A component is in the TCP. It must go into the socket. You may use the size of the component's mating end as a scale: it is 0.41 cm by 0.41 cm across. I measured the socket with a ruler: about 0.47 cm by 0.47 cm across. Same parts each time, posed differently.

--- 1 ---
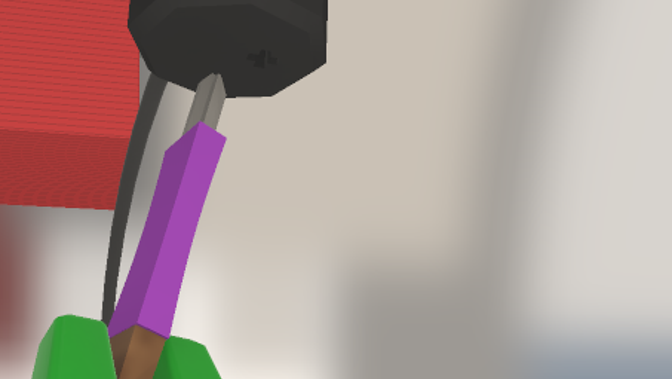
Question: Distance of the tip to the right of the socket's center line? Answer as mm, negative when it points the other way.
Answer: -6.6
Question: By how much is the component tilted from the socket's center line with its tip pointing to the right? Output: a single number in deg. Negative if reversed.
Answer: 10
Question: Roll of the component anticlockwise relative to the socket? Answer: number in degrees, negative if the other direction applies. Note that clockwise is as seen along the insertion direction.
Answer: -19
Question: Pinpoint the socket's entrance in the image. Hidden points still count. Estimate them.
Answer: (262, 59)

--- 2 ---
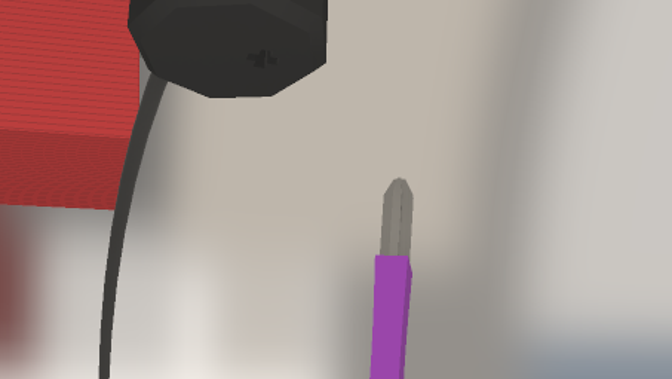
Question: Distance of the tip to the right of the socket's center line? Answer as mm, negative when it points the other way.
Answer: 20.3
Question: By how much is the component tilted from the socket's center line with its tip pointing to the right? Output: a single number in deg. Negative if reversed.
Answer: 3
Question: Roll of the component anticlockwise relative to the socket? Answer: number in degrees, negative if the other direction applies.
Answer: 30
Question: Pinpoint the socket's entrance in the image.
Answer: (262, 59)

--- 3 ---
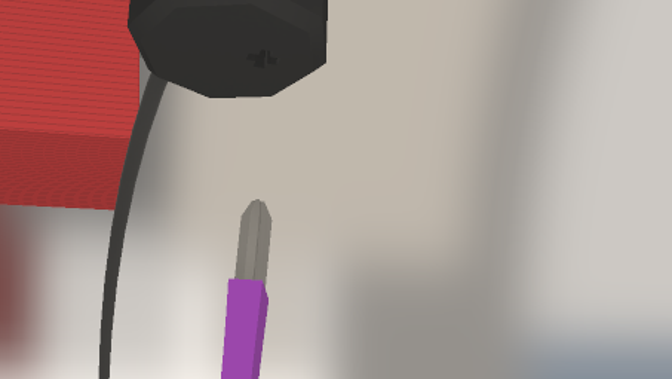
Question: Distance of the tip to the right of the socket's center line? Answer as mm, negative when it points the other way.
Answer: 0.4
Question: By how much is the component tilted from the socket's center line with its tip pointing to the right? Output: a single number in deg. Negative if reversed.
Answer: 3
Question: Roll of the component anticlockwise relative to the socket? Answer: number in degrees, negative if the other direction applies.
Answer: 21
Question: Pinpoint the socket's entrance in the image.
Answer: (262, 59)

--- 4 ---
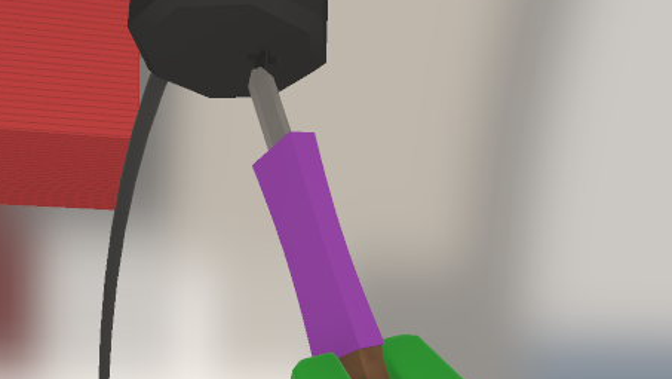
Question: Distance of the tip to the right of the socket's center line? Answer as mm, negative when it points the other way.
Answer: -0.8
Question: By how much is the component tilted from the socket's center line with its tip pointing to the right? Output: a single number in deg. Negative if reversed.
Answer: -19
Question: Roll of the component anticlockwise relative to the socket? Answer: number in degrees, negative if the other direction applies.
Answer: -19
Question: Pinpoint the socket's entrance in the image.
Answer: (262, 59)

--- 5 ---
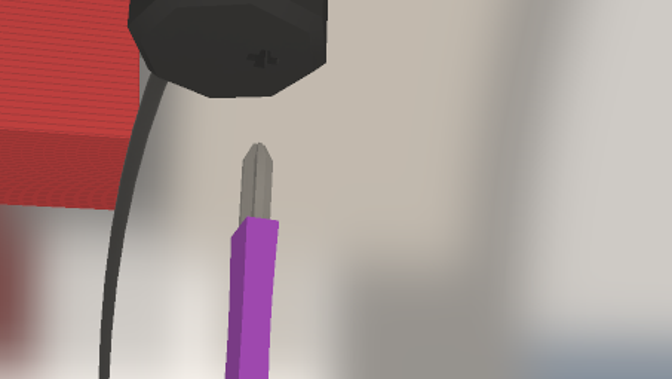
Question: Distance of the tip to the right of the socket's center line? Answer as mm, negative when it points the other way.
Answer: 0.1
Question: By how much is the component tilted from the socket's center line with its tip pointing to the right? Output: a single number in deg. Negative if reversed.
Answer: 0
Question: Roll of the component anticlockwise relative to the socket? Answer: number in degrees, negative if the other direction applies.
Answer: 0
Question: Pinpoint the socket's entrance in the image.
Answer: (262, 59)

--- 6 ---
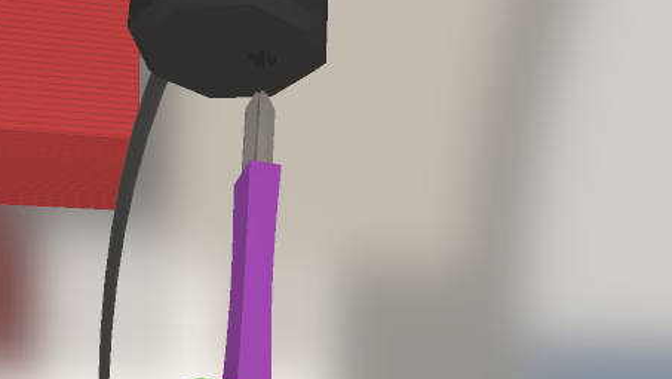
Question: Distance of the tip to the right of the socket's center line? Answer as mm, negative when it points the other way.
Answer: 0.0
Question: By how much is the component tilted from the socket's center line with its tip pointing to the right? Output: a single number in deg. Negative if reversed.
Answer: 0
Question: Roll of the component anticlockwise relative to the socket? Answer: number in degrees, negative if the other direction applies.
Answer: 0
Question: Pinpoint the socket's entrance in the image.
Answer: (262, 59)

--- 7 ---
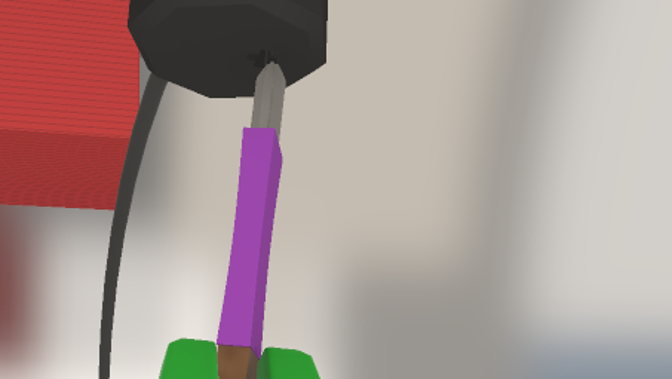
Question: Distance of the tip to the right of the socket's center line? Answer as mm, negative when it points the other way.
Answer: 1.5
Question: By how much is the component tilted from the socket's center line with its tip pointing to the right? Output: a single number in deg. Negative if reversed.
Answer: 3
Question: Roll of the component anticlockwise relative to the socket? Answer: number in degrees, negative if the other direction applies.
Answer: 24
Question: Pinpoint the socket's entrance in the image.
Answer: (262, 59)
